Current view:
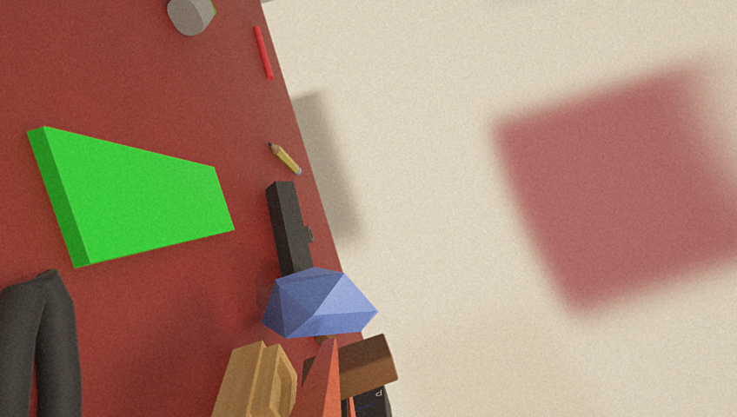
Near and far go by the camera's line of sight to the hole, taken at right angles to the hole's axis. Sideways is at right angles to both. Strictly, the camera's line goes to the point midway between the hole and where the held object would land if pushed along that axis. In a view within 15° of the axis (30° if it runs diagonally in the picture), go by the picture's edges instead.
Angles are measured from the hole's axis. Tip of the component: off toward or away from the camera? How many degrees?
Toward, 5°

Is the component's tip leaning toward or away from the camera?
It's leaning toward the camera.

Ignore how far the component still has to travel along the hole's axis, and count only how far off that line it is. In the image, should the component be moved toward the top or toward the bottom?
Top
